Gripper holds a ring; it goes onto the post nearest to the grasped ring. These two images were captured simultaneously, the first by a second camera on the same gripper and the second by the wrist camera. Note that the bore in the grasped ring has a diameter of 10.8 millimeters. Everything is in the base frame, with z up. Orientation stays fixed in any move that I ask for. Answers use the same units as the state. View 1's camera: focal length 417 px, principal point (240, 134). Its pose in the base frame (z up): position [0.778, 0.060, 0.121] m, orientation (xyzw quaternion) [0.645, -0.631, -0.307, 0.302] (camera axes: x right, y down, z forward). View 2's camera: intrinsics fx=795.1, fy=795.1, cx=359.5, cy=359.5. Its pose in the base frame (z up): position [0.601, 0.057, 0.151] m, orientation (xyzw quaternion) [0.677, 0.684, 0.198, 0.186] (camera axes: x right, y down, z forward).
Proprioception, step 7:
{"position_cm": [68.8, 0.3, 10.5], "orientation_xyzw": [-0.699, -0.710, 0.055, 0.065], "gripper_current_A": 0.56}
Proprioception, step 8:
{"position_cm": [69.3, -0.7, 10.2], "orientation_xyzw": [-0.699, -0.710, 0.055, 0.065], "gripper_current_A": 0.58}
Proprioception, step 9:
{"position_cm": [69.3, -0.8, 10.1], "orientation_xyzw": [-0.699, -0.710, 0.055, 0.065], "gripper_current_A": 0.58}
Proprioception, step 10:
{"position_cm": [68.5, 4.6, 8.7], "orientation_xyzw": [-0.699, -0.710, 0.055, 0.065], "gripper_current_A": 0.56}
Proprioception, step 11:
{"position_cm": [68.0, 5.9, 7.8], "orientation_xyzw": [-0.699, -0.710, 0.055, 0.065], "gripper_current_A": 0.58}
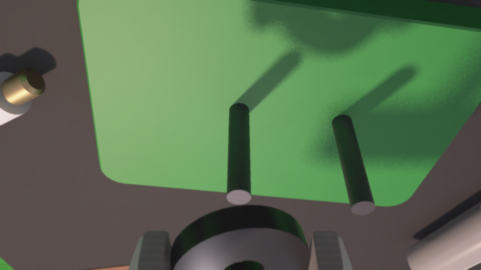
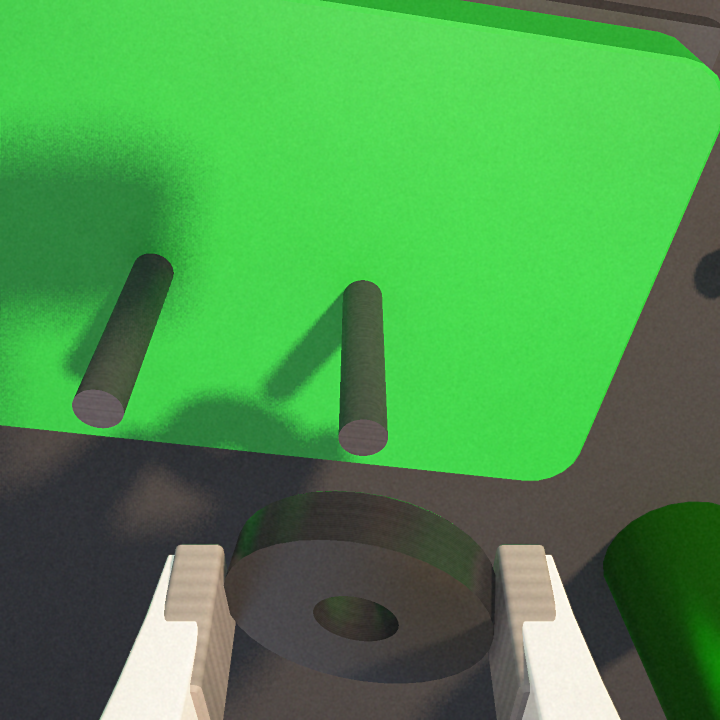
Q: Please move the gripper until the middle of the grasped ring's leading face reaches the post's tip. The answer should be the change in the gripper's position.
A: [-0.7, 0.0, -1.9]

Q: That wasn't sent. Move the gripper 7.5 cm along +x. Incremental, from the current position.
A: [7.5, 0.0, 0.0]

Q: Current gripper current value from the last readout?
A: 0.58 A

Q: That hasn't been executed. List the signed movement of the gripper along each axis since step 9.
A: [-1.3, 6.7, -2.3]
